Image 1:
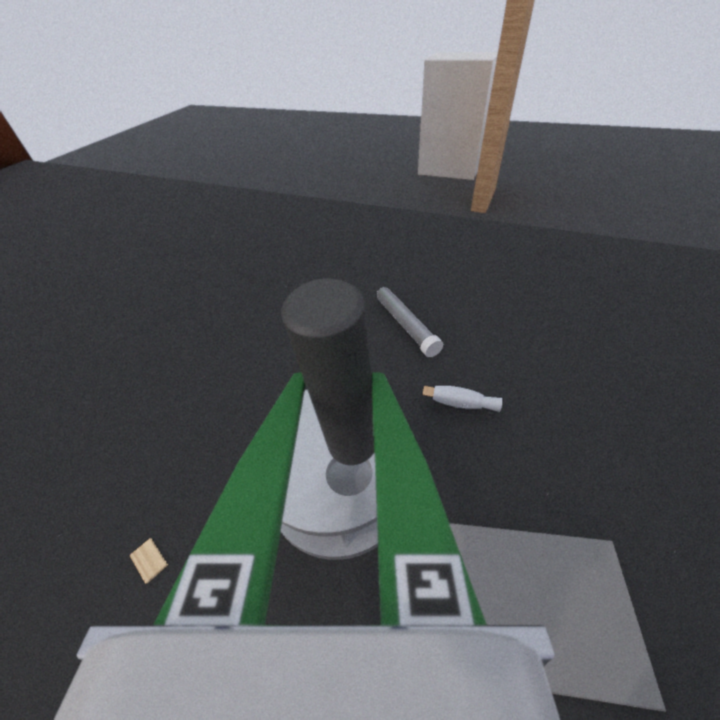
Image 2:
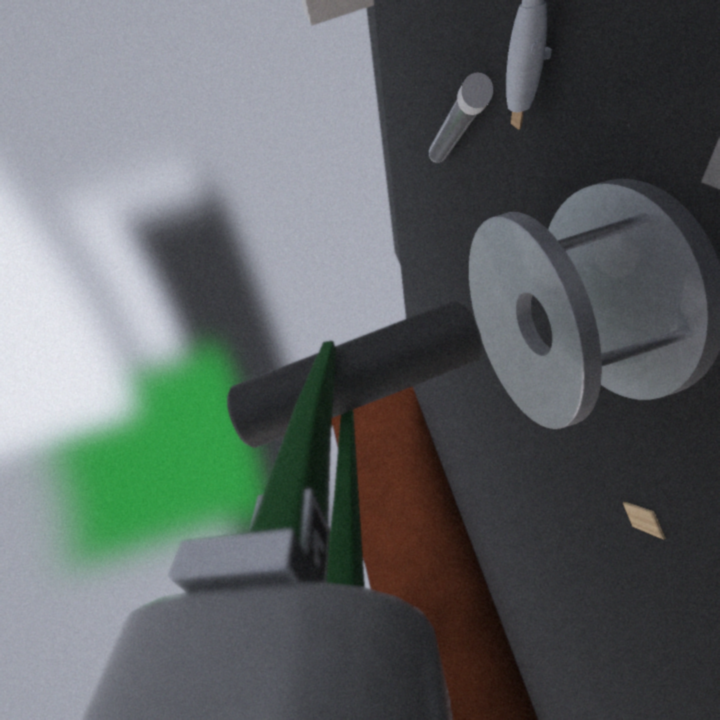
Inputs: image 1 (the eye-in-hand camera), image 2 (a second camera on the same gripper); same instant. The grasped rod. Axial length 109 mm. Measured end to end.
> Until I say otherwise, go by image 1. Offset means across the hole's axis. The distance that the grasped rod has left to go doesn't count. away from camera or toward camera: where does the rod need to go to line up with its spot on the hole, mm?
toward camera, 5 mm
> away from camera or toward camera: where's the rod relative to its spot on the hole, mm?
away from camera, 5 mm
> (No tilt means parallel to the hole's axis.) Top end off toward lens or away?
toward
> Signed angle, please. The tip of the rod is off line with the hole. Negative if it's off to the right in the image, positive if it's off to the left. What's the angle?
-2.2°
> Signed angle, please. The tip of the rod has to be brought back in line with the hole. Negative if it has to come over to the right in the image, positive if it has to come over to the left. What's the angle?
2.2°
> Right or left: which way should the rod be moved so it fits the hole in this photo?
left
